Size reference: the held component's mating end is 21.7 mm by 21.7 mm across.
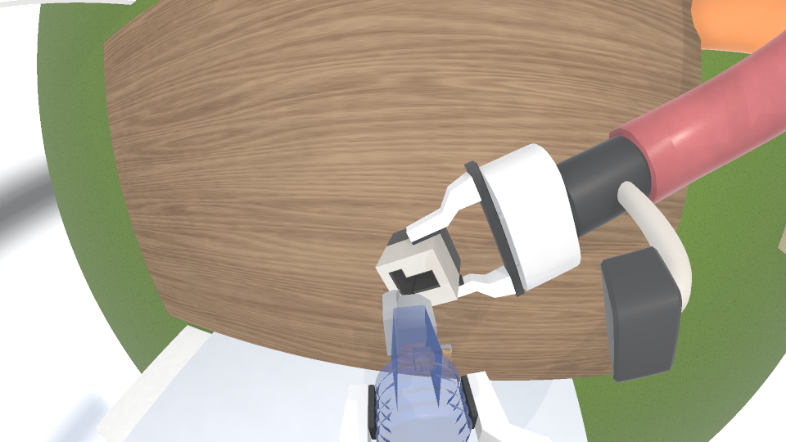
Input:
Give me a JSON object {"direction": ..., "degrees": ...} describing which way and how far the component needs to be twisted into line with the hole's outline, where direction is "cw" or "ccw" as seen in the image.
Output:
{"direction": "ccw", "degrees": 23}
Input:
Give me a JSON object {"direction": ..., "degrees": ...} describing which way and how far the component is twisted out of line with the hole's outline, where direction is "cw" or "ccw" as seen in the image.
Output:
{"direction": "cw", "degrees": 23}
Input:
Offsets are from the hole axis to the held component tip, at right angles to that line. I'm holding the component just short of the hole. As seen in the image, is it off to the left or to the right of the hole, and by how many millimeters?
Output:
To the left, 3 mm
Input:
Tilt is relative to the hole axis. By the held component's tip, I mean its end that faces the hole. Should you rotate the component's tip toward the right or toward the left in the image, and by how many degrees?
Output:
Toward the right, 15°
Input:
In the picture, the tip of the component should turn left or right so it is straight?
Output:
right
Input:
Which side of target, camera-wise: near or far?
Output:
Near.
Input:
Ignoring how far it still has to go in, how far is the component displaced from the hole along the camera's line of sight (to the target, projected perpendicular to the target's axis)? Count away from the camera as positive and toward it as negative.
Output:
-5 mm
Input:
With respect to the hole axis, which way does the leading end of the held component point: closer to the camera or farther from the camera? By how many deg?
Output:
Farther, 6 deg
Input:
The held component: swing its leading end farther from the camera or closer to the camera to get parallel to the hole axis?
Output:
Closer
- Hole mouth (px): (416, 284)
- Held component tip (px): (406, 299)
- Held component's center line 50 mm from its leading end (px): (416, 380)
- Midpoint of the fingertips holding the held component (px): (418, 388)
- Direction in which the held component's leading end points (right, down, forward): [-0.05, -0.38, 0.92]
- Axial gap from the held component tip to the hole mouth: 21 mm
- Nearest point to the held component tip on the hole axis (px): (409, 308)
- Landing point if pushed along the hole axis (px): (413, 275)
